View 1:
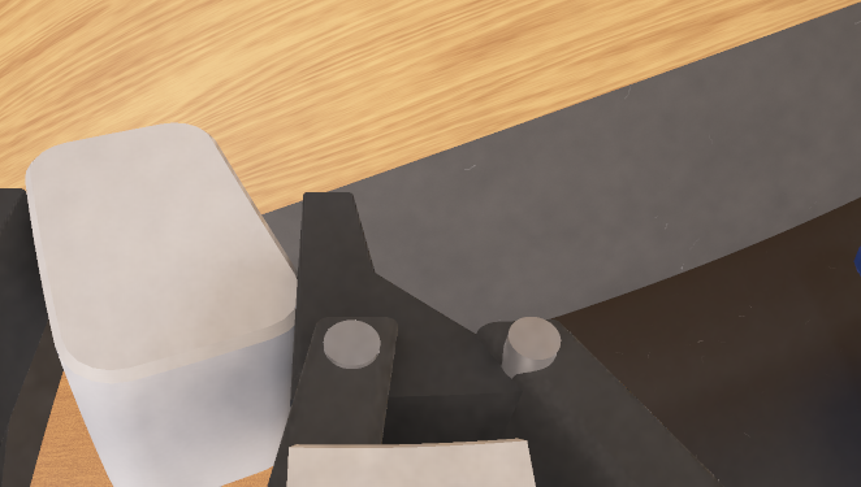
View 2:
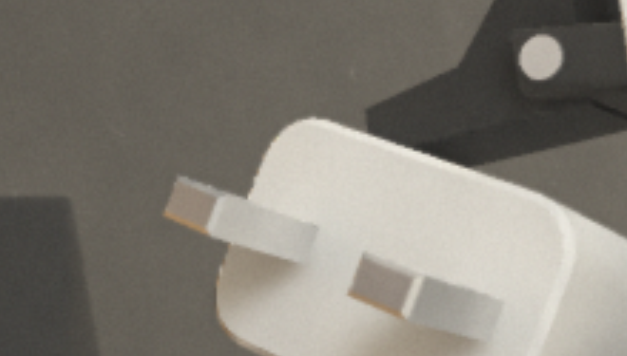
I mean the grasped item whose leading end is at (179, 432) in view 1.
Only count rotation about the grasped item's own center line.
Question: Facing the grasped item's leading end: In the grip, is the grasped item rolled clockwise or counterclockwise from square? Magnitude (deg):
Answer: Clockwise, 28.5°
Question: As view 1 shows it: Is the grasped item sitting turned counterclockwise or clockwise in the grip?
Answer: Counterclockwise
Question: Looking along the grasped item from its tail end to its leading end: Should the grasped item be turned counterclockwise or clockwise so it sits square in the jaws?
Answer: Clockwise
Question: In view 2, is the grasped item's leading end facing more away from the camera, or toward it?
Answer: Toward
